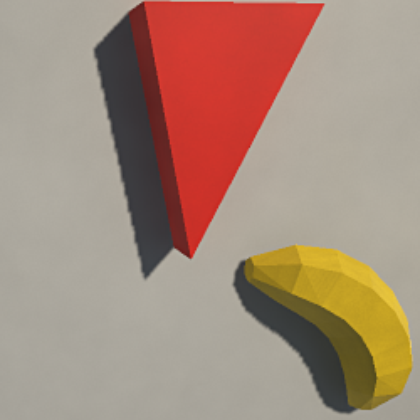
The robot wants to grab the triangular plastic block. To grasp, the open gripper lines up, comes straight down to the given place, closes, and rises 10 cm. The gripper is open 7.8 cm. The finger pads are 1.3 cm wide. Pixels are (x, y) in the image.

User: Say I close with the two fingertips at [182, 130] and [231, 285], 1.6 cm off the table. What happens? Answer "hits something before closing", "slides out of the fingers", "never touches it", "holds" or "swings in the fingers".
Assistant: hits something before closing
